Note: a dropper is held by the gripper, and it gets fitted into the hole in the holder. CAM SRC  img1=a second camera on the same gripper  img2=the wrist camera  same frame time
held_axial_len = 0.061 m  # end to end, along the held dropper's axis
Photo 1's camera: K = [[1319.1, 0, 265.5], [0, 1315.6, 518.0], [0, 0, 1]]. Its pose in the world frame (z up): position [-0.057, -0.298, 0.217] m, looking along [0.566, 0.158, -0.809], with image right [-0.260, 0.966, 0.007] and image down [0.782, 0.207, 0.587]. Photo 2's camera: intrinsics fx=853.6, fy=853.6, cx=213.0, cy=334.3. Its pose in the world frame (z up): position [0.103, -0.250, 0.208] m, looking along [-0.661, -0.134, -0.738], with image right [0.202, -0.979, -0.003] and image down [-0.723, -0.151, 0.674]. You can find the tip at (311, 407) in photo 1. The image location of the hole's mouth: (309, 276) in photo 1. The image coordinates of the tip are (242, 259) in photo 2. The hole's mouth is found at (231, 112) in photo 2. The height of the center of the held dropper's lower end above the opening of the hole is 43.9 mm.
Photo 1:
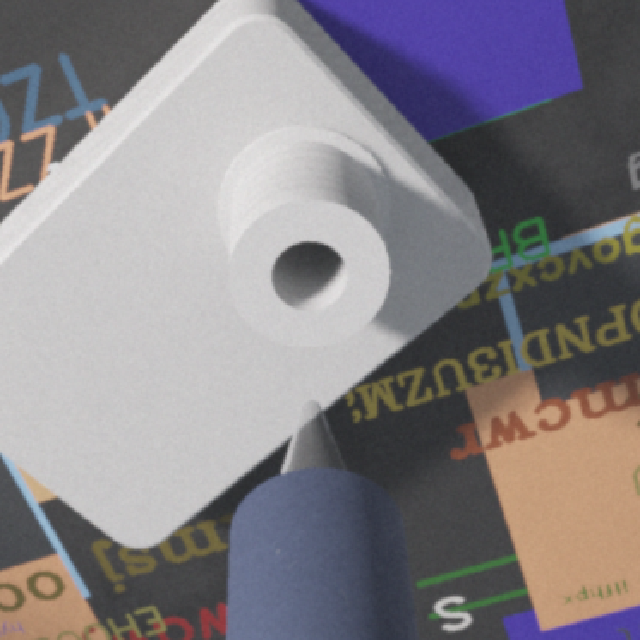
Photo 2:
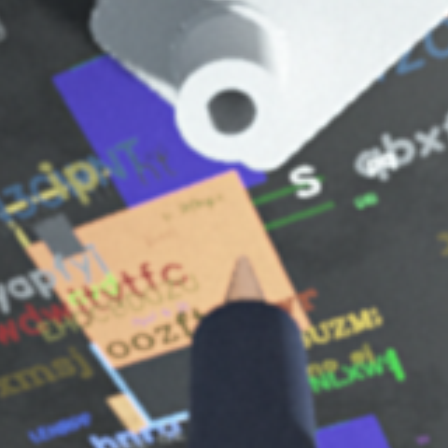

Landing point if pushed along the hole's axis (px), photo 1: (300, 244)

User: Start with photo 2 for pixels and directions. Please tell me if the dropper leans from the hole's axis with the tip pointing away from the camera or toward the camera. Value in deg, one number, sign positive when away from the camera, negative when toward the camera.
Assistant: 3

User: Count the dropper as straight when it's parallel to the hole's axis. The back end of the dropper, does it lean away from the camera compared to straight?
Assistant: No
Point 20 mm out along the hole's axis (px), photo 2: (232, 163)

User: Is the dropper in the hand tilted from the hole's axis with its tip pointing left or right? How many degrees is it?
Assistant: 0°
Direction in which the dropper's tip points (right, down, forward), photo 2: [0.00, -0.63, 0.78]
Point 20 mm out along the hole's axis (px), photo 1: (314, 344)

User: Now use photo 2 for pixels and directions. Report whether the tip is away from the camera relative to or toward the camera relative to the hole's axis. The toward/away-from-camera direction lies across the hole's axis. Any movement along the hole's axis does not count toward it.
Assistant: Away

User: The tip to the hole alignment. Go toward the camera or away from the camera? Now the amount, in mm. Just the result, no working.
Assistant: Toward, 4.8 mm

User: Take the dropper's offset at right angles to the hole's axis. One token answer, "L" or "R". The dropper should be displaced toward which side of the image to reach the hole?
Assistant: L

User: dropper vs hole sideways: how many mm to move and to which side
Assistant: 1.4 mm, left
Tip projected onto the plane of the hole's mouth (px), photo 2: (238, 133)
